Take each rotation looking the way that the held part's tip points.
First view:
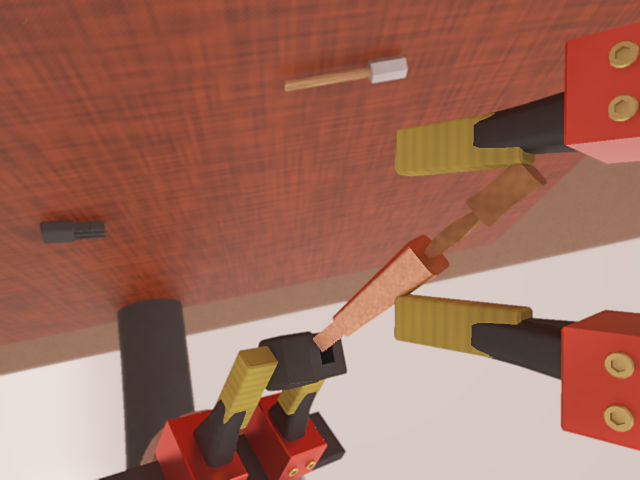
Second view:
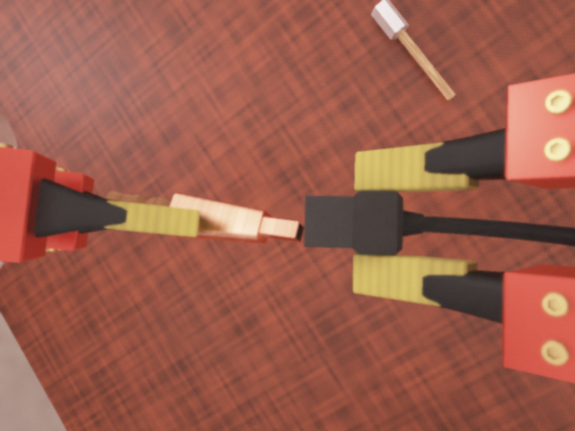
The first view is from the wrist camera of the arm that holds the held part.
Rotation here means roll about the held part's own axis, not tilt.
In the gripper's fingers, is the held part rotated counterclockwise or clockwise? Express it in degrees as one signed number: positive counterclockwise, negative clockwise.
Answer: 12.9
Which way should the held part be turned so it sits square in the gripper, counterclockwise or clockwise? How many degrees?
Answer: Clockwise, 12.9 degrees
